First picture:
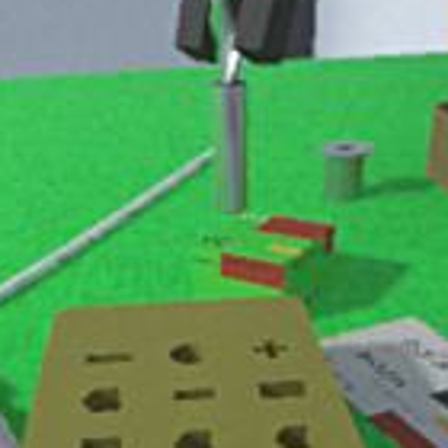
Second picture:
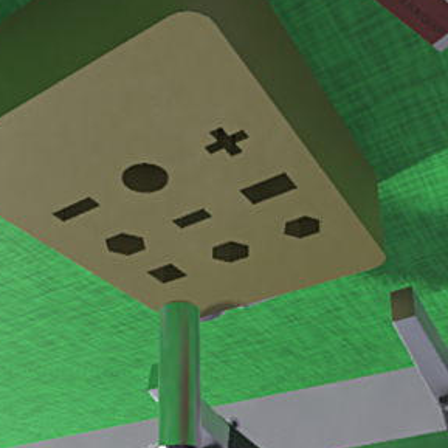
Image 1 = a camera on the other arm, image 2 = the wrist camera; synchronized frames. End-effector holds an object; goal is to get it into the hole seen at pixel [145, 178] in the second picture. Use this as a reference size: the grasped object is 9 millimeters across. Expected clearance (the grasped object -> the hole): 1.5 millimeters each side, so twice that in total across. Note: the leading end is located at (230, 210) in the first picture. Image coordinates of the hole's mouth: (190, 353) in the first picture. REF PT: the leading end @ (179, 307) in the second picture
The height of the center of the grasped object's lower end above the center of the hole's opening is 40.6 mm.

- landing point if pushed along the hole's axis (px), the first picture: (232, 344)
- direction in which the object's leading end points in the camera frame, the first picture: [0.05, 0.86, 0.50]
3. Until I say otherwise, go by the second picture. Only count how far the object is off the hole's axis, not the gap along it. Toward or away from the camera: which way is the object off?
Toward the camera
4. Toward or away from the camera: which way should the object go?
Away from the camera
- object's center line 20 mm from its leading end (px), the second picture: (179, 394)
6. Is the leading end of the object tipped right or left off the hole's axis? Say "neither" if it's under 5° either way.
neither
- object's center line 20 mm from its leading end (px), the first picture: (229, 133)
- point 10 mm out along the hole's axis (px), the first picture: (189, 322)
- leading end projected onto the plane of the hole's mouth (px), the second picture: (177, 151)
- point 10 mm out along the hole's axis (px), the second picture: (145, 213)
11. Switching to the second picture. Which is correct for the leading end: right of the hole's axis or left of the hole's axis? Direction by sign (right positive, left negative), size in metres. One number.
0.0079
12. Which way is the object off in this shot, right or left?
It's off to the right.
